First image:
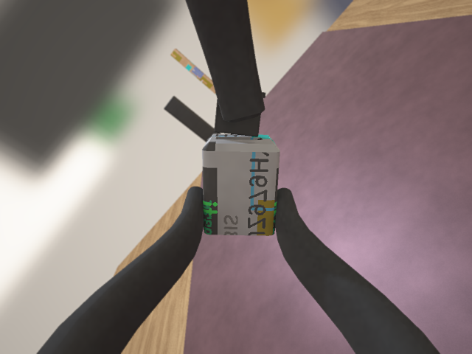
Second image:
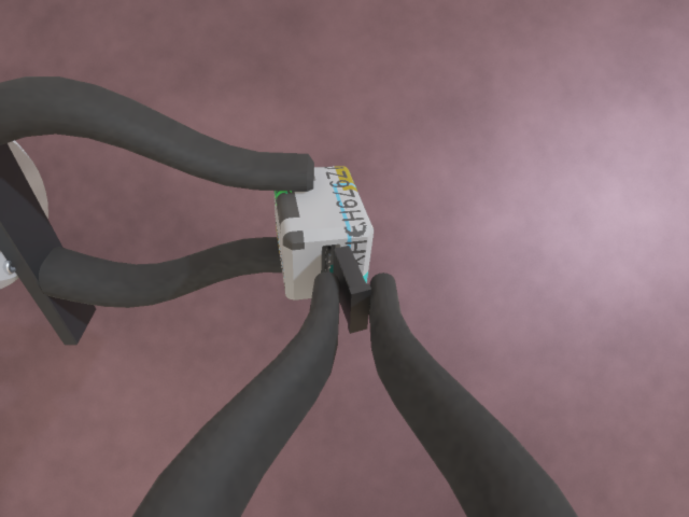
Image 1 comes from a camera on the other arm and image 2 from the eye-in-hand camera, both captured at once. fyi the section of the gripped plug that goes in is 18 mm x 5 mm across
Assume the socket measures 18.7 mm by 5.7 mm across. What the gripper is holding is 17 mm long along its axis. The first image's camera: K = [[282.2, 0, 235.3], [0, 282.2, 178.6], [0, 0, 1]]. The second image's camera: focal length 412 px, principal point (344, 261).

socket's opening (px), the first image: (239, 138)
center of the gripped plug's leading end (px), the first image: (235, 134)
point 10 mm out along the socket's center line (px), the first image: (239, 112)
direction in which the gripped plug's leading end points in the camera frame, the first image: [-0.11, 0.97, 0.20]
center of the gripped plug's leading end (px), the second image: (340, 266)
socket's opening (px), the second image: (330, 268)
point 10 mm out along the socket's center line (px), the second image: (336, 291)
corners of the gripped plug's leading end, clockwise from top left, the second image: (332, 248), (349, 244), (348, 282), (333, 286)
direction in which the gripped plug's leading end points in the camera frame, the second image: [-0.31, -0.72, 0.62]
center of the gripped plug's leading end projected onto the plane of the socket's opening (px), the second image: (340, 263)
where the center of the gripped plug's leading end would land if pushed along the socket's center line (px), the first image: (235, 137)
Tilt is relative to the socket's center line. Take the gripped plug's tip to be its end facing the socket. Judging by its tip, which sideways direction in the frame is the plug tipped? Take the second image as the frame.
Left
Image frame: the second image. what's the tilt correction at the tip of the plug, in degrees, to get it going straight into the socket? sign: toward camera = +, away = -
-7°
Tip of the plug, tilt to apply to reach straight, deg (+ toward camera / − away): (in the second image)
-7°
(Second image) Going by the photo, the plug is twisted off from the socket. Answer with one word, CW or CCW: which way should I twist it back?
CW
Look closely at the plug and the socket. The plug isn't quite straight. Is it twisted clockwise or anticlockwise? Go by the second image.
anticlockwise
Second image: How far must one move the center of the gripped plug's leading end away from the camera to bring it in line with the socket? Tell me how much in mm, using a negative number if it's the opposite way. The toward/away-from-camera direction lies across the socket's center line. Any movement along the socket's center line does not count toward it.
0.6
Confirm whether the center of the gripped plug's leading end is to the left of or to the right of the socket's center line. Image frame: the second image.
right
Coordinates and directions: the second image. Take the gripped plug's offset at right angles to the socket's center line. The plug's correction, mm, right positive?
-3.2 mm
